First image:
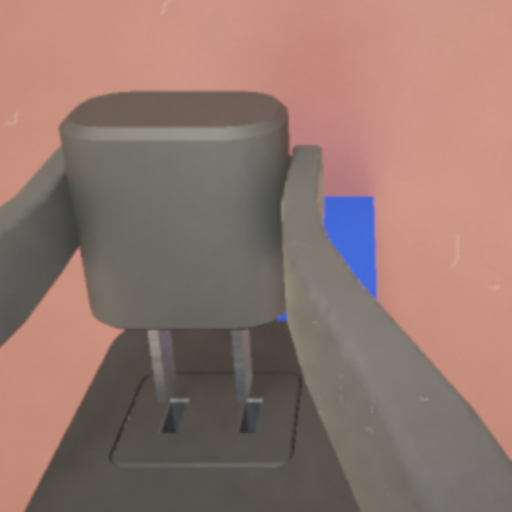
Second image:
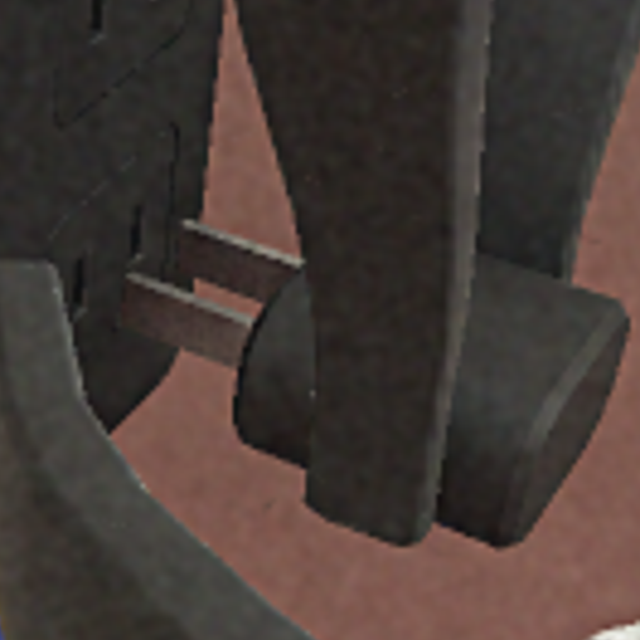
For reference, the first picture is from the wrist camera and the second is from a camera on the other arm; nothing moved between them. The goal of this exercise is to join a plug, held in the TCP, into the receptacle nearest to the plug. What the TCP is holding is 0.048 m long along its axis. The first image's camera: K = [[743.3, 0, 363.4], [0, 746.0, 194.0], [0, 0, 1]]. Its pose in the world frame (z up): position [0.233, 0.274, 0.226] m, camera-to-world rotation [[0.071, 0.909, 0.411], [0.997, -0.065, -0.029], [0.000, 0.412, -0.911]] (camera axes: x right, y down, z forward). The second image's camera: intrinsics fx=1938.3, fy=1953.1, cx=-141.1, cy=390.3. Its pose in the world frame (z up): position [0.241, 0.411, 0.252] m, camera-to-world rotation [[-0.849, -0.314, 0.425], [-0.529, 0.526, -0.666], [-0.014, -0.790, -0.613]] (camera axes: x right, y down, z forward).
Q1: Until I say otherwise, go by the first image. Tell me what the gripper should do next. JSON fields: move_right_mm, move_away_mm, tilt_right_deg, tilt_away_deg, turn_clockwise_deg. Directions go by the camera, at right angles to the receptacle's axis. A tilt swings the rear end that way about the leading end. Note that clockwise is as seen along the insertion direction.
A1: {"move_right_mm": 0.5, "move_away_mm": 0.1, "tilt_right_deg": 0, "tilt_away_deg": 0, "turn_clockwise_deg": 0}

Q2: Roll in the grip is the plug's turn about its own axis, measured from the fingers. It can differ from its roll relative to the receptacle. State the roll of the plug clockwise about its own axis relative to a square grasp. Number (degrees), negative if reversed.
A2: 0

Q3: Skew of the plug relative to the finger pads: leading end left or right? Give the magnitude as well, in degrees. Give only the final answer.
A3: 0°
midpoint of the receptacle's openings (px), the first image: (212,415)
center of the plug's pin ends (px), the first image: (206,391)
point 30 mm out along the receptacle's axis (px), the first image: (195,256)
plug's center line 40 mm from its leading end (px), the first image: (182,163)
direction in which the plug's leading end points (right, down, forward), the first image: [0.00, 0.91, 0.41]
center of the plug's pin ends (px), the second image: (151,270)
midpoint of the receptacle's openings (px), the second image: (110,259)
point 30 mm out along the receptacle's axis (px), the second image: (357,350)
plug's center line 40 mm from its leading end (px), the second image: (496,399)
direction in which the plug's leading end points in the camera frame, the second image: [-0.81, -0.36, 0.47]
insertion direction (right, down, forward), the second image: [-0.81, -0.35, 0.47]
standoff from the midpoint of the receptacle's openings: 5 mm
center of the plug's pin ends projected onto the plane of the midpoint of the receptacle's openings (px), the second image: (112,255)
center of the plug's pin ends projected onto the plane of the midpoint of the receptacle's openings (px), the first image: (209,416)
